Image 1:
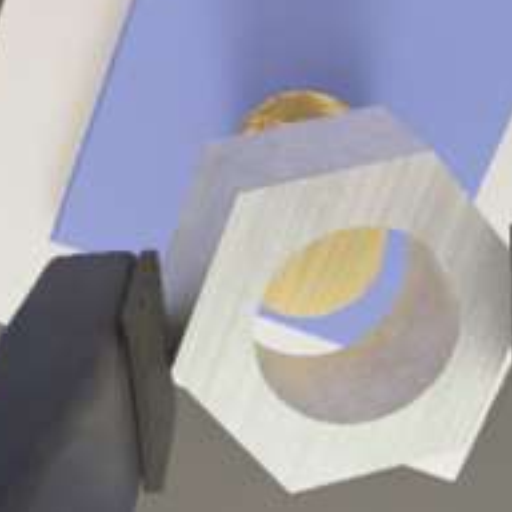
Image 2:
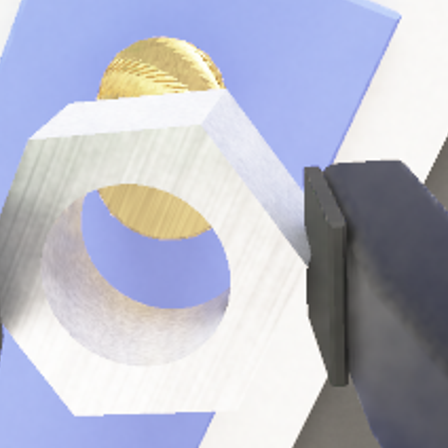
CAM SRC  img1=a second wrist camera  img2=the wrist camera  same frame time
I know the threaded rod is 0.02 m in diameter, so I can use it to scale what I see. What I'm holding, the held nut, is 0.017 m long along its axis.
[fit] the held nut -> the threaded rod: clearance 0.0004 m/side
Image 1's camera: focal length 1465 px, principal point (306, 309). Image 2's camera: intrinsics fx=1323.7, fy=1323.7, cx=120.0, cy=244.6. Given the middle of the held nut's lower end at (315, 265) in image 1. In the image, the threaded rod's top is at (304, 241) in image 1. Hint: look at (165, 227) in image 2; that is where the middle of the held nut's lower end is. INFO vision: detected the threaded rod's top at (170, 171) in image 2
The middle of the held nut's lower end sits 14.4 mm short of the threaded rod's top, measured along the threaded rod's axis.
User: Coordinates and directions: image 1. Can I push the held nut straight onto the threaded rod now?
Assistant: No. Tilt the held nut's tail end 14° left and 2° closer to the camera, pivoting on its leading end. Move the held nut 1.2 mm left and 2.2 mm farther from the camera. Then push it straight on.
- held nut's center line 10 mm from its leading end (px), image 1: (340, 300)
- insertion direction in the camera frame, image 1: [-0.01, -0.36, 0.93]
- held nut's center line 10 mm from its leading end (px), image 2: (148, 255)
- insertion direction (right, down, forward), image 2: [-0.01, -0.36, 0.93]
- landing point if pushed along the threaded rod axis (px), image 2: (161, 188)
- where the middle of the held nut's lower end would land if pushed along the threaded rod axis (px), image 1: (313, 223)

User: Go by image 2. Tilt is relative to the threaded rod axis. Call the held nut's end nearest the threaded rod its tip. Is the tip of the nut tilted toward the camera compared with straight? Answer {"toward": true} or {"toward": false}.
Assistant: {"toward": false}

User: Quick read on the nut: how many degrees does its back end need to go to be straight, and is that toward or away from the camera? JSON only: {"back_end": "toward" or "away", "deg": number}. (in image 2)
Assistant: {"back_end": "away", "deg": 3}

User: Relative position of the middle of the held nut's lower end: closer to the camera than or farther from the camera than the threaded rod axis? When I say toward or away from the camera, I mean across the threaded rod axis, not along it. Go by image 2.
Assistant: farther
